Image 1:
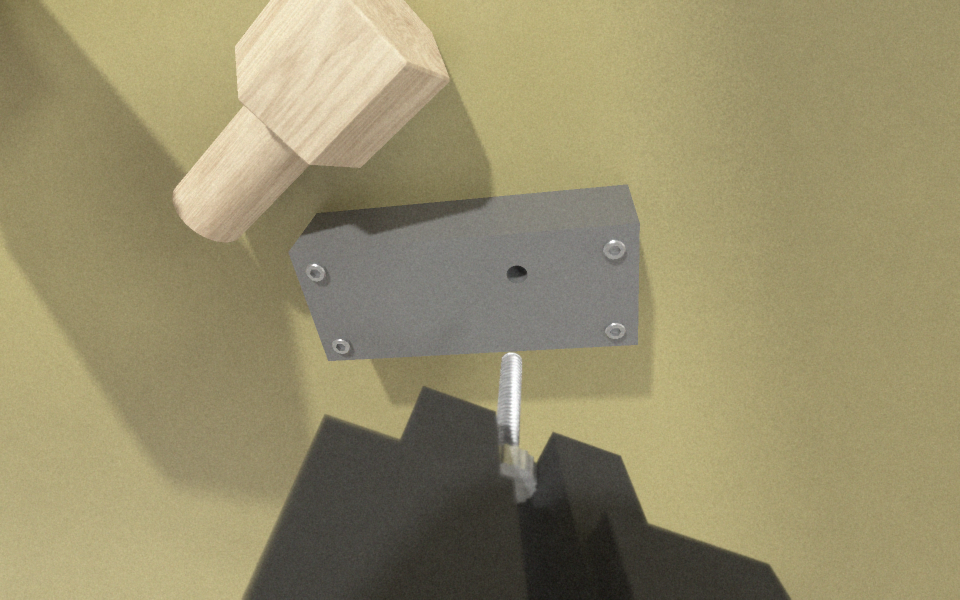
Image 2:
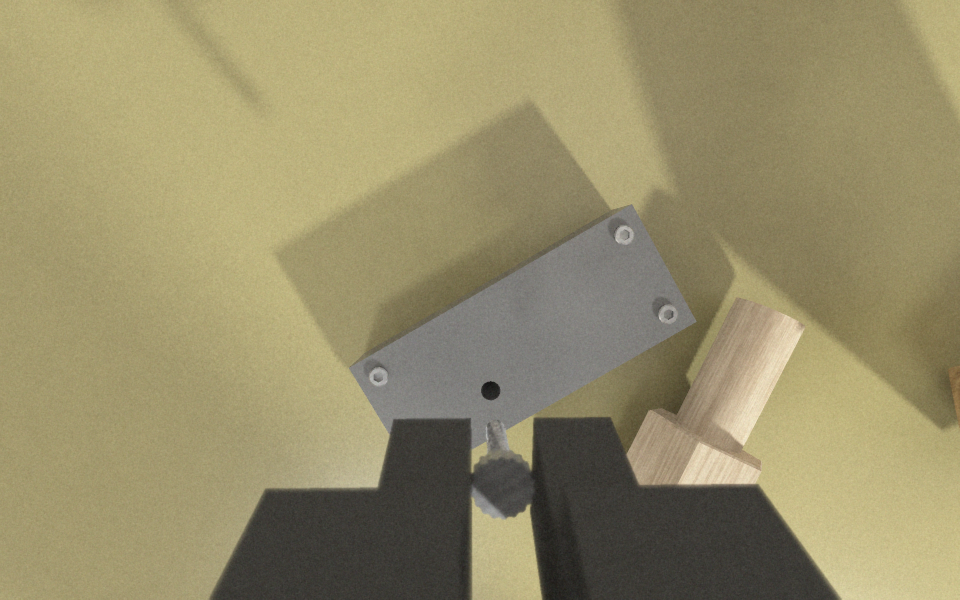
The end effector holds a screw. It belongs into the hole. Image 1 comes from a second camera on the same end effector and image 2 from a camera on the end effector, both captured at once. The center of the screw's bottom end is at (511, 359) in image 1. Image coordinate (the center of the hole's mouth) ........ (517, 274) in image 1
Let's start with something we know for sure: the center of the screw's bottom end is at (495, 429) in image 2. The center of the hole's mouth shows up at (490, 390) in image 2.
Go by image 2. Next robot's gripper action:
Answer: It's lined up and straight, so slide it straight in.
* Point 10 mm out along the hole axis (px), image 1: (515, 298)
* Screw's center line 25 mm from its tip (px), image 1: (505, 466)
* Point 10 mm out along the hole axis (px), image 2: (492, 401)
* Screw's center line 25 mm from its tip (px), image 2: (501, 479)
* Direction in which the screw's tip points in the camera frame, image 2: [-0.01, -0.09, 1.00]
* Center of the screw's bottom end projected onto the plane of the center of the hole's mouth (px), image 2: (490, 391)
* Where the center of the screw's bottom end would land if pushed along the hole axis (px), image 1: (517, 274)
